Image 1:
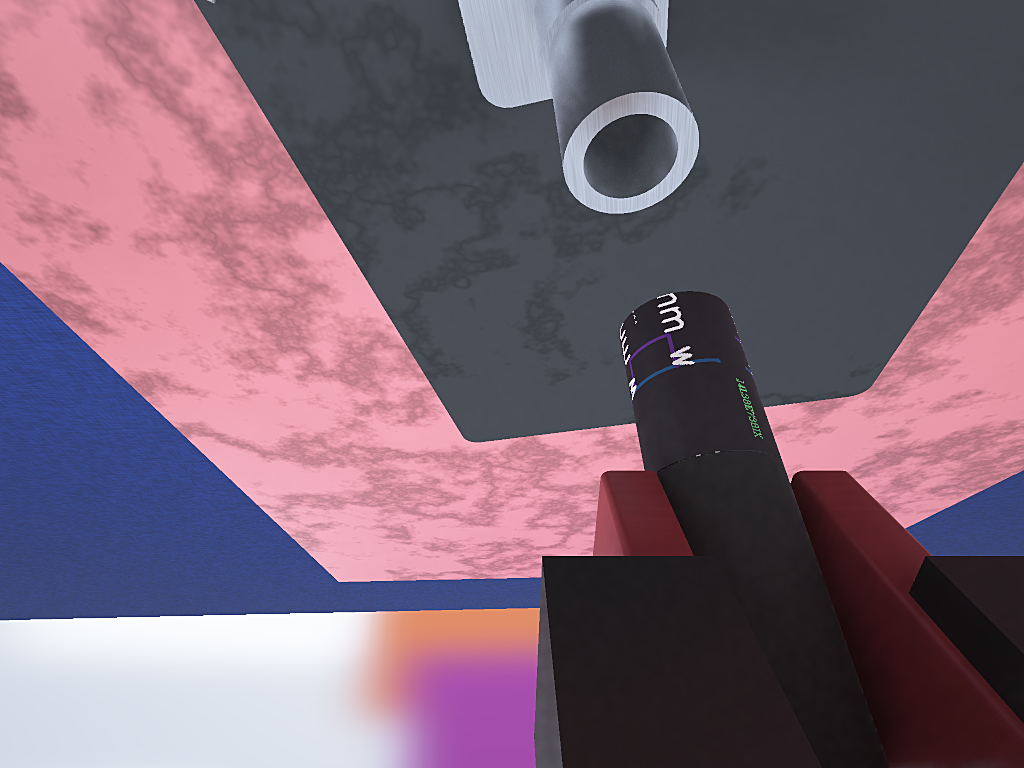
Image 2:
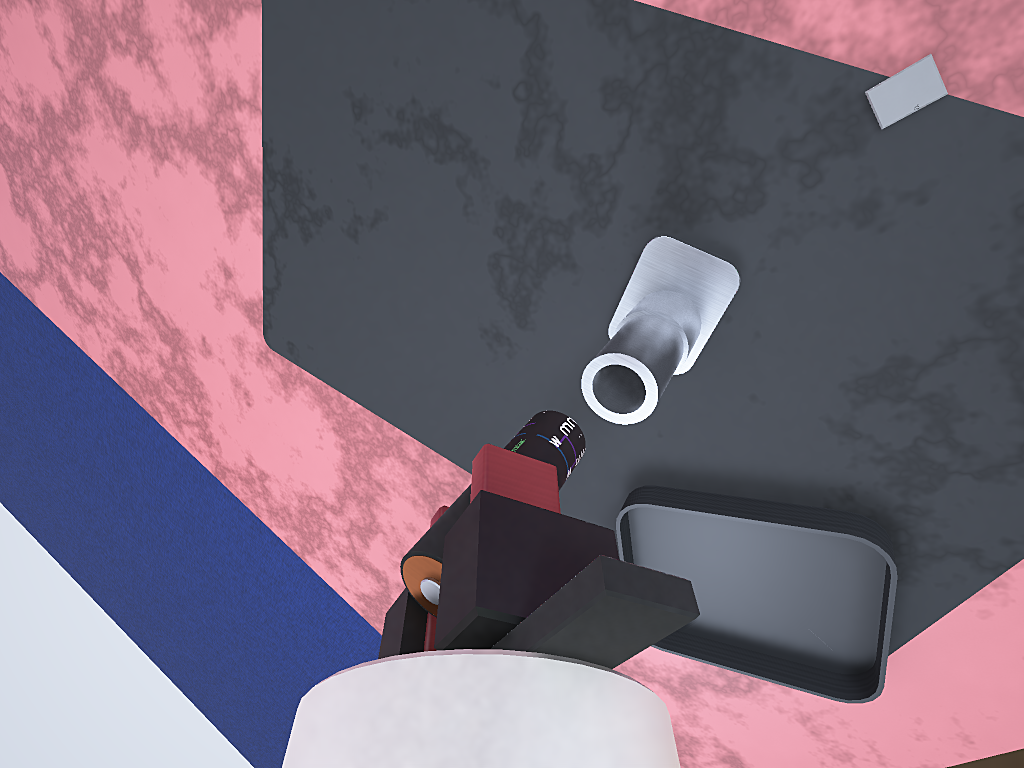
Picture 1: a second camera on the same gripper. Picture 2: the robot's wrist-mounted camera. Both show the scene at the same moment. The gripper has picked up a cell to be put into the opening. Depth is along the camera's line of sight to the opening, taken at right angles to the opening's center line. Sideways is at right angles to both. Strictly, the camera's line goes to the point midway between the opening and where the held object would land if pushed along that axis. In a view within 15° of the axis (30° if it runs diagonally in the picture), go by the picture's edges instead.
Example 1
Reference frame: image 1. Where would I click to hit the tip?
(673, 326)
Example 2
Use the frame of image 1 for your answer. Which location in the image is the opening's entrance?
(629, 159)
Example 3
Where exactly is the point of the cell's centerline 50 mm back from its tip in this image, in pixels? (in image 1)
(744, 596)
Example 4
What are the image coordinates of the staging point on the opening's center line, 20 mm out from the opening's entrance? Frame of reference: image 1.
(645, 215)
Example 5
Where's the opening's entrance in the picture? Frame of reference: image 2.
(618, 389)
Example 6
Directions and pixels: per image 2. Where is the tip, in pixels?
(556, 438)
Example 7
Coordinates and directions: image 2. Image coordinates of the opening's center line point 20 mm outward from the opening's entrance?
(601, 412)
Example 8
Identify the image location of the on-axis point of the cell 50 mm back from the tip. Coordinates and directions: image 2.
(480, 533)
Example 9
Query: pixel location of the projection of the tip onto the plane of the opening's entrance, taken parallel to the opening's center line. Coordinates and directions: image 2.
(599, 383)
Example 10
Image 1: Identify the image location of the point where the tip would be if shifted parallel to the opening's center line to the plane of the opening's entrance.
(635, 185)
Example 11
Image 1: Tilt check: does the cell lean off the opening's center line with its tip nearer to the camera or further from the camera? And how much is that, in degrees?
0 degrees
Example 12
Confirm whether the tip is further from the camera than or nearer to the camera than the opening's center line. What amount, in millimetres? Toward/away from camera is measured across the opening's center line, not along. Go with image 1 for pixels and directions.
further, 7.8 mm
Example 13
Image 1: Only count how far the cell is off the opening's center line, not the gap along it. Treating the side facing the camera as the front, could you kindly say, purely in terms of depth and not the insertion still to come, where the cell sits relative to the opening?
Behind it
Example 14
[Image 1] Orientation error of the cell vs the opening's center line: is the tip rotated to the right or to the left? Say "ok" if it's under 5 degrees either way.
ok
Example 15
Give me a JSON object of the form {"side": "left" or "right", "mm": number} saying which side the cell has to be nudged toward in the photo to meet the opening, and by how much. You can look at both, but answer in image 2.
{"side": "right", "mm": 7.3}
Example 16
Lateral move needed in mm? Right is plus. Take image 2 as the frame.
7.3 mm
